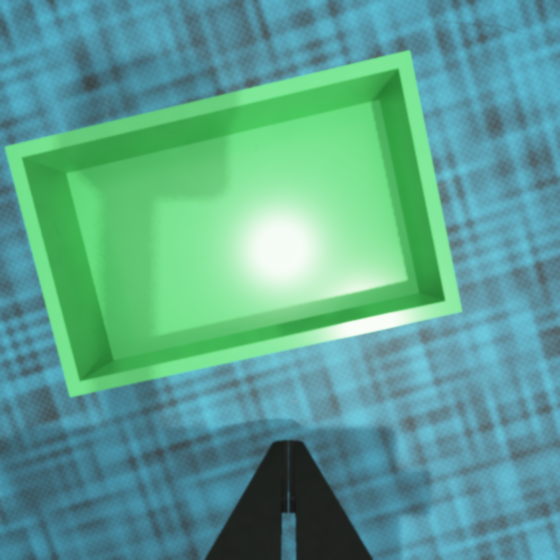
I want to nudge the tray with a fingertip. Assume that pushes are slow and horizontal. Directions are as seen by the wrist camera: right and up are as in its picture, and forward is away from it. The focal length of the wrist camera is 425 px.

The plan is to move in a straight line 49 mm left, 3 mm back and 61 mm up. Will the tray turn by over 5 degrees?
Yes

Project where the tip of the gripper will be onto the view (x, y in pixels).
(139, 265)

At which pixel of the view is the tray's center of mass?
(241, 232)
